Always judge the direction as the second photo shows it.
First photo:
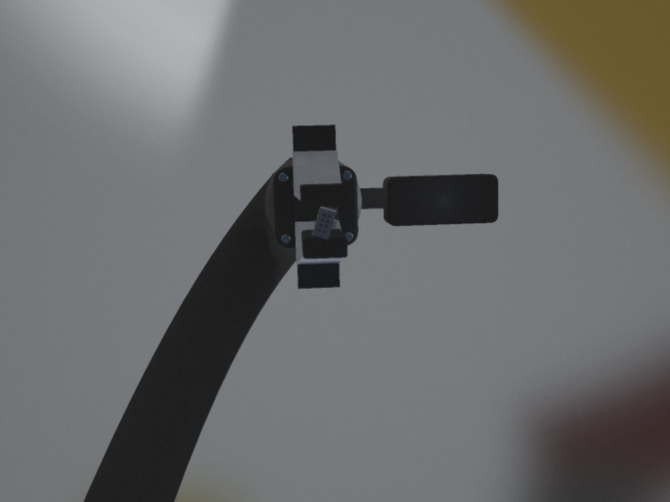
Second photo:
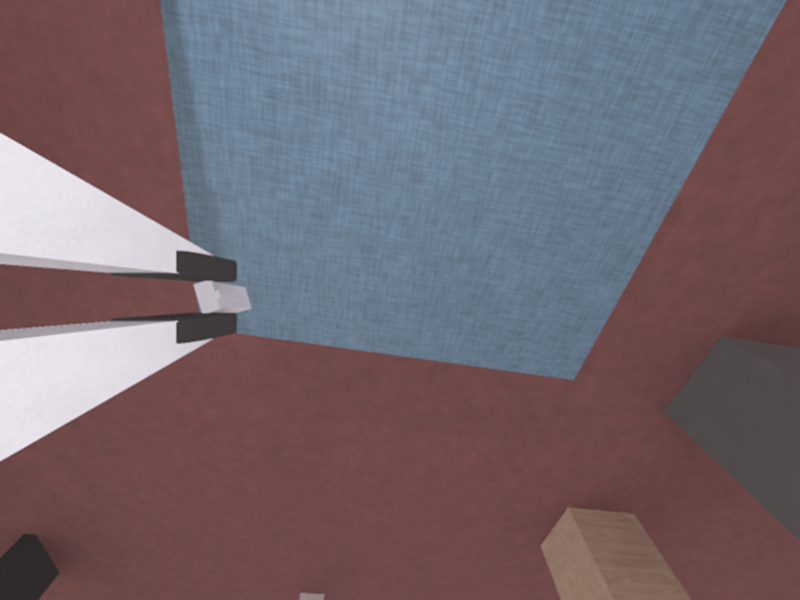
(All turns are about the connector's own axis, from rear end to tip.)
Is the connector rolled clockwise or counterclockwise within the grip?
counterclockwise
